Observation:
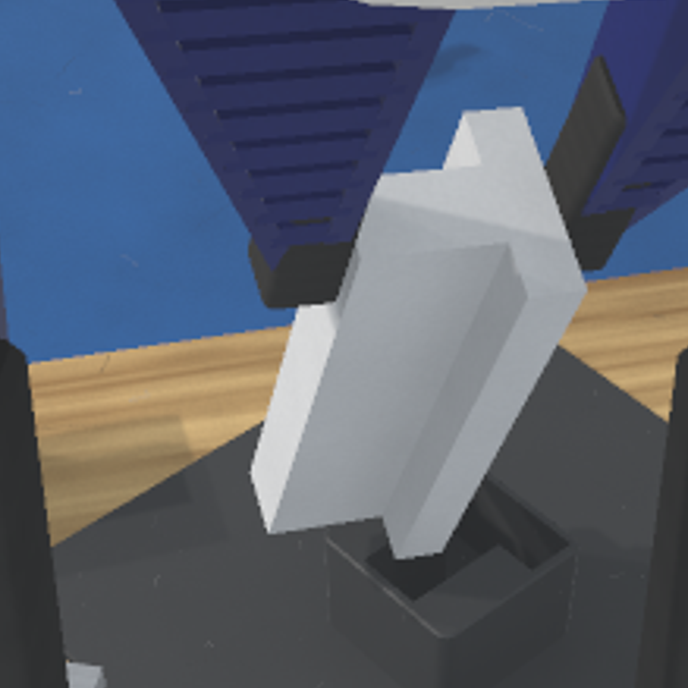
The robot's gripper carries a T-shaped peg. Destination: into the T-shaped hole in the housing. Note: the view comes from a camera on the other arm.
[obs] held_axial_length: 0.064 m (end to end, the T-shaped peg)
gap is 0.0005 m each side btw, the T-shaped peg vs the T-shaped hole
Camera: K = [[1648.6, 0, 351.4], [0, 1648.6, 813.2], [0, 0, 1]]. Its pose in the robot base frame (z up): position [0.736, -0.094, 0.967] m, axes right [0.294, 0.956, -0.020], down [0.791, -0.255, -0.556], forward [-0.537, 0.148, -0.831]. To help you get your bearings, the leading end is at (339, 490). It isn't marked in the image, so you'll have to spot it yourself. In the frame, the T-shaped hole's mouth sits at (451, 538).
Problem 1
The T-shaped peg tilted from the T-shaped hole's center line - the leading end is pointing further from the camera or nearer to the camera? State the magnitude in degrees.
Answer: further, 15 degrees
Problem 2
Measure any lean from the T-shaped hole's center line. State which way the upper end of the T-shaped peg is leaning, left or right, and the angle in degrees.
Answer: Right, 13 degrees
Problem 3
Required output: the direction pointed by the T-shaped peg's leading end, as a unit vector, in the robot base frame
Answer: [-0.32, -0.14, -0.94]
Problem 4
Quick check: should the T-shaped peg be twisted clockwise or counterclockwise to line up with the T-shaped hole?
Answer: counterclockwise
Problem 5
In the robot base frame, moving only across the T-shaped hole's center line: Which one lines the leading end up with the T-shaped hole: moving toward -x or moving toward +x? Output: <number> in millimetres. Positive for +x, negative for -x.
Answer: 4.2
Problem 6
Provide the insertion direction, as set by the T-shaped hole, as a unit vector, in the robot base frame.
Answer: [0.00, 0.00, -1.00]
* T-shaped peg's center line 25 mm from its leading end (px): (376, 398)
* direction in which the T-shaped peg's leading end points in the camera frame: [-0.20, 0.31, 0.93]
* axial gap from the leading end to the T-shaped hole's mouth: 11.3 mm
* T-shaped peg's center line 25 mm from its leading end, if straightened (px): (334, 356)
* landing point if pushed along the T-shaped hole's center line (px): (341, 543)
